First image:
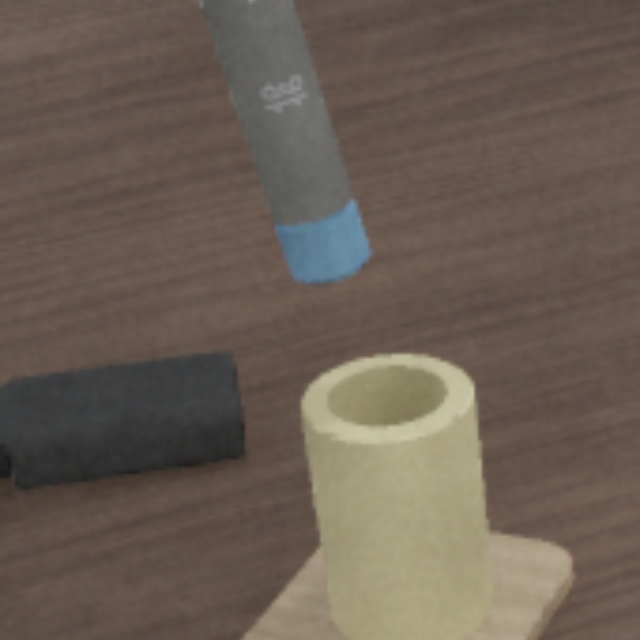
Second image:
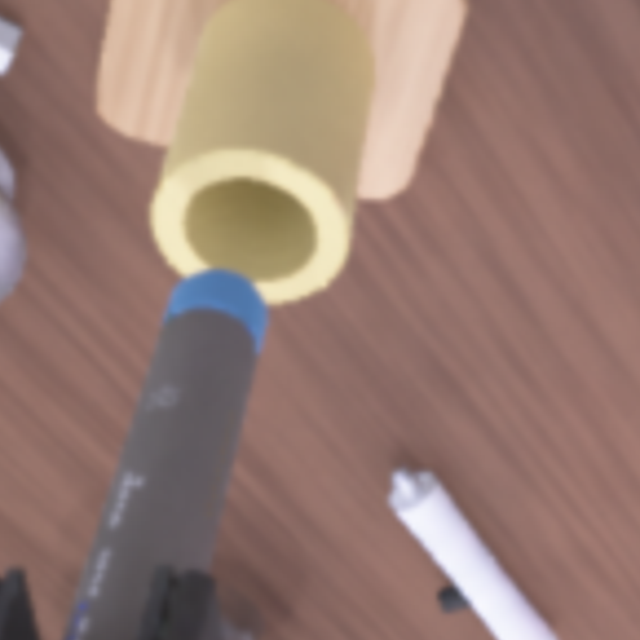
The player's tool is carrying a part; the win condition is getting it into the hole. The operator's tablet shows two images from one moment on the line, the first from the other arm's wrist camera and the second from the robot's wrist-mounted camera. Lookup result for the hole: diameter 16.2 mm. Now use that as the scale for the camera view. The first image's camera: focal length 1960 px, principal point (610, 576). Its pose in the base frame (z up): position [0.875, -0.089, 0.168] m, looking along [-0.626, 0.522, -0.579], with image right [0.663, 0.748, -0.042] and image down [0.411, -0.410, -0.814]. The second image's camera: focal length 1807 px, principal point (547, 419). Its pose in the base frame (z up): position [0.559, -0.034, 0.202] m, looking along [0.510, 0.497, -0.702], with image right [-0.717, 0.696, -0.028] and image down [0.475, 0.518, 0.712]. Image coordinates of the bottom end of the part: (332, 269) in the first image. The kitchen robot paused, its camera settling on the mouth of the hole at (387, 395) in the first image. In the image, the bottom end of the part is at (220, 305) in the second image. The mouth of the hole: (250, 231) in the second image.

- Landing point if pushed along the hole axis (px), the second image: (245, 198)
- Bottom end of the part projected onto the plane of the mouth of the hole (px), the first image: (350, 396)
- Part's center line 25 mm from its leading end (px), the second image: (183, 440)
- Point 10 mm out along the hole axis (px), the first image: (379, 329)
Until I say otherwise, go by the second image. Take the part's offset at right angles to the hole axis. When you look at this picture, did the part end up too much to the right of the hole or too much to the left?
left
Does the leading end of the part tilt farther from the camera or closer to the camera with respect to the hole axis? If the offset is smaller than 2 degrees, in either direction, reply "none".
Farther
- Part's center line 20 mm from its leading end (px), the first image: (285, 122)
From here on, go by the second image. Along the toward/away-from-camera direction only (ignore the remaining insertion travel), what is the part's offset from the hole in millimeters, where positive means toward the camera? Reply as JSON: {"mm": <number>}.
{"mm": 4.8}
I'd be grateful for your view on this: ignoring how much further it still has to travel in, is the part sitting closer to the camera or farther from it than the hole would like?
closer
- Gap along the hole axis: 18.7 mm
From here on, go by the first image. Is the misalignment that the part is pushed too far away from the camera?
Yes
